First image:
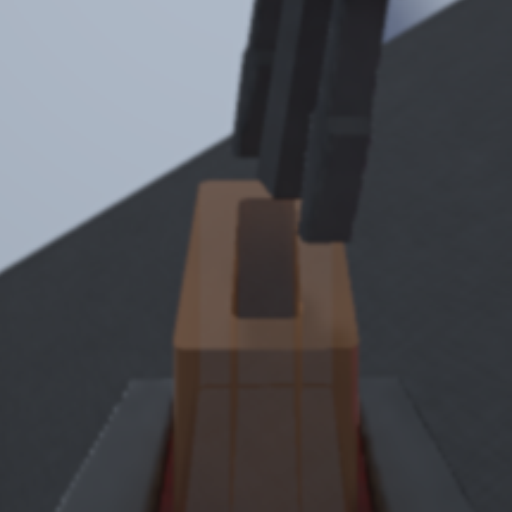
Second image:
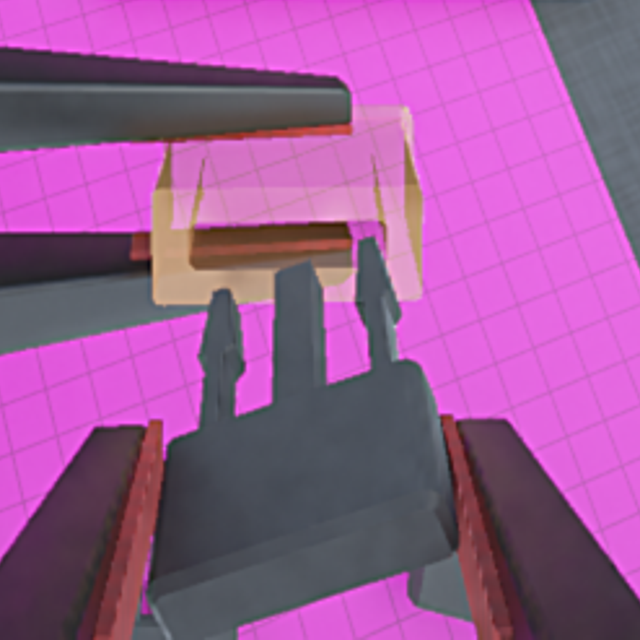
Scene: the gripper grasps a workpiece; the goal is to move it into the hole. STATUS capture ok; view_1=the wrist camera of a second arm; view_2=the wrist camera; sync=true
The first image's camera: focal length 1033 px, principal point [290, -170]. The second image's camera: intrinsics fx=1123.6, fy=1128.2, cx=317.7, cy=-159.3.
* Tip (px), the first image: [285, 192]
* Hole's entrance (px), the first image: [266, 250]
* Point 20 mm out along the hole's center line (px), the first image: [267, 48]
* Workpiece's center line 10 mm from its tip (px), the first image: [300, 93]
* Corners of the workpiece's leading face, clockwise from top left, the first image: [228, 149], [269, 149], [352, 242], [305, 244]
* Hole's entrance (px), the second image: [287, 245]
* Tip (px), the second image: [298, 279]
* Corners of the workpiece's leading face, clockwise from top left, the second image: [210, 292], [374, 234], [387, 266], [224, 323]
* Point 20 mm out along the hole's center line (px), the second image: [286, 328]
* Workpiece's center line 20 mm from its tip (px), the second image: [300, 397]
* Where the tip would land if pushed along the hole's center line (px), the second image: [298, 258]
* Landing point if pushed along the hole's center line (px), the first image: [285, 244]

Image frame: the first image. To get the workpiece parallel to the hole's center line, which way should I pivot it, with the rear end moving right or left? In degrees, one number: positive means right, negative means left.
-9

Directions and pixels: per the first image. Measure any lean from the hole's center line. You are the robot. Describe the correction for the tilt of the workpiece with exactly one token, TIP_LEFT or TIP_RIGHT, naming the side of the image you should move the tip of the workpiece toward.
TIP_RIGHT

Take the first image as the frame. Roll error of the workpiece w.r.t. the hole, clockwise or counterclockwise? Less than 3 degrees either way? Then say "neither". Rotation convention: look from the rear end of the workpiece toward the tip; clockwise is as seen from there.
Counterclockwise

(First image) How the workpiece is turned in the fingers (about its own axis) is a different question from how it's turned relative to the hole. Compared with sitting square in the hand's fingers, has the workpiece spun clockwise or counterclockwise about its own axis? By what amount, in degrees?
21 degrees counterclockwise

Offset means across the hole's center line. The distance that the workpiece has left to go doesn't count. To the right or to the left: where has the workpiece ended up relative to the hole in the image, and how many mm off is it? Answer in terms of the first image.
To the right, 2 mm

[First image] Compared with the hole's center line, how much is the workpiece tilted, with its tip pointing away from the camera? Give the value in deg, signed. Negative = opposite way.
0

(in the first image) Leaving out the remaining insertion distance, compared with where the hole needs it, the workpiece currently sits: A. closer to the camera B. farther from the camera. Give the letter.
B

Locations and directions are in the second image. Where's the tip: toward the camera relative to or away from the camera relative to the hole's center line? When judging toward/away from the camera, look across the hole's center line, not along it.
Away
